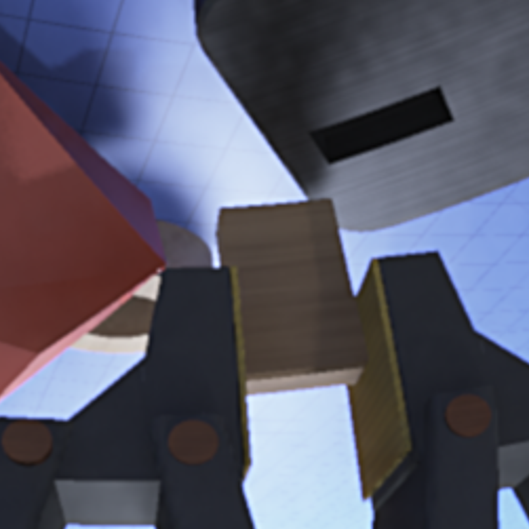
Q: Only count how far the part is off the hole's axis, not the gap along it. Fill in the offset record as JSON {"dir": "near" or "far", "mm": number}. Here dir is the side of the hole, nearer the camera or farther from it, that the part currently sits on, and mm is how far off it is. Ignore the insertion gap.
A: {"dir": "far", "mm": 11}

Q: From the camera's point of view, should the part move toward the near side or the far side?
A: Toward the near side.

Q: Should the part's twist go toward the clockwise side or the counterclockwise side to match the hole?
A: counterclockwise

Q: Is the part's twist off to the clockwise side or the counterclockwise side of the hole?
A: clockwise

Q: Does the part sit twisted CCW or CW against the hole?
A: It sits twisted 27° CW.

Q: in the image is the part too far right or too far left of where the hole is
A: too far left

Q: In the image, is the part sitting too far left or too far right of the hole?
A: Left

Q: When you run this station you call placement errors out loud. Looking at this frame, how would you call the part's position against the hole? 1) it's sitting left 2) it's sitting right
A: 1

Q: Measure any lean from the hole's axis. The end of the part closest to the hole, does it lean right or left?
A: It leans left.

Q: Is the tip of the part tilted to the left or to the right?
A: The tip is tilted to the left.
